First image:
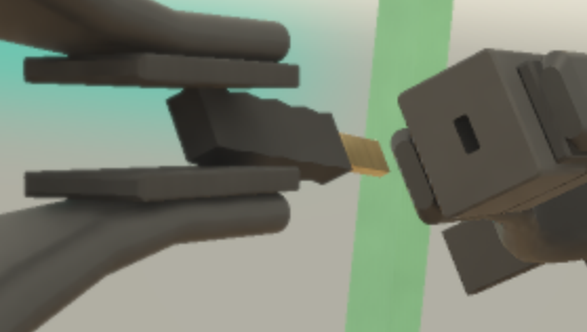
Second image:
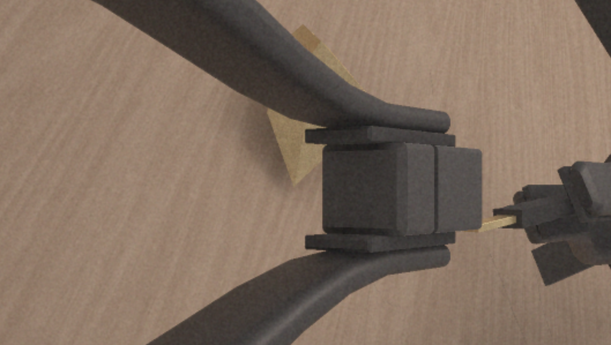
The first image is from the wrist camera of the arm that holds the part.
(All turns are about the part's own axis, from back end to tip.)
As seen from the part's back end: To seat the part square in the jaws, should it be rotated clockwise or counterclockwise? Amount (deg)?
clockwise, 25 degrees

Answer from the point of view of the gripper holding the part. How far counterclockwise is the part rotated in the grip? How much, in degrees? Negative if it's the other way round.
25

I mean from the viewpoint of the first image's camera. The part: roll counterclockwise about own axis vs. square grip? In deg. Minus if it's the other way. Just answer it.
25
